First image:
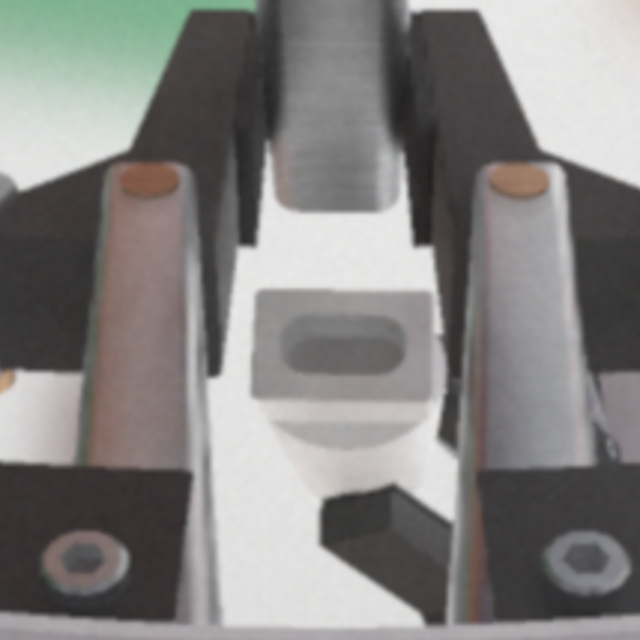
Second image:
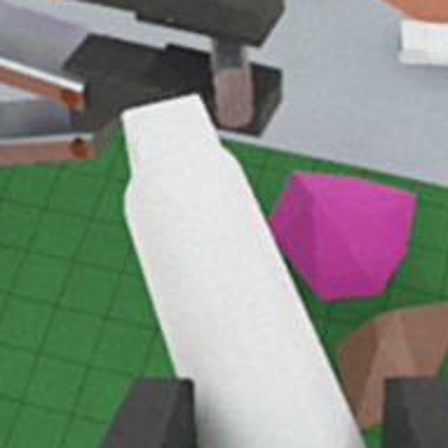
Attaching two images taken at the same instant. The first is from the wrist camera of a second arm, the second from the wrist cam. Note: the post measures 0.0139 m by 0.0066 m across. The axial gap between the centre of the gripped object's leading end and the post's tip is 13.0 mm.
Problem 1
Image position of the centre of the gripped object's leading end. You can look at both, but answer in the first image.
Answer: (343, 344)

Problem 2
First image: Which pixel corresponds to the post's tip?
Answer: (337, 187)

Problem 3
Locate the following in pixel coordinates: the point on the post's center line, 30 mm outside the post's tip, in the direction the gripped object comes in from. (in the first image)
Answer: (340, 313)

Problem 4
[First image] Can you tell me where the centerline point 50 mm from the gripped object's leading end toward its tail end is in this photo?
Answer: (356, 422)

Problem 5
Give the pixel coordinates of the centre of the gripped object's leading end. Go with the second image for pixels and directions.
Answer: (166, 148)

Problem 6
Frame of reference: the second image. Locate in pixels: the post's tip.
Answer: (234, 98)

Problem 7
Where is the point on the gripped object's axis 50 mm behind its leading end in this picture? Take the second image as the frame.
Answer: (252, 373)

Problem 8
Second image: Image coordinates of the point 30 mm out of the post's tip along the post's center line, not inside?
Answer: (248, 216)

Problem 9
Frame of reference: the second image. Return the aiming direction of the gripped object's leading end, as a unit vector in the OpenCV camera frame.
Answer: [-0.31, -0.75, 0.59]

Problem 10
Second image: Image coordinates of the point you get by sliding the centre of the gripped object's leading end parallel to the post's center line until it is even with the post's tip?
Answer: (164, 100)

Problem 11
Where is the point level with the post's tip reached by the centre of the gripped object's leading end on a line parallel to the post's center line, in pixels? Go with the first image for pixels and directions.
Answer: (341, 290)

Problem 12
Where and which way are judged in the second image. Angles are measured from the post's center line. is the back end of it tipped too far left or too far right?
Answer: right

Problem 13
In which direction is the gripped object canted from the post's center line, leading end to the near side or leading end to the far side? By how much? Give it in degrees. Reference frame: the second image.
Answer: Far side, 2 degrees

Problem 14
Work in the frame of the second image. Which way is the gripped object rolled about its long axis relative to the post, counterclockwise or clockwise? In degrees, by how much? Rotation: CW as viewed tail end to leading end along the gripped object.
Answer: 0 degrees
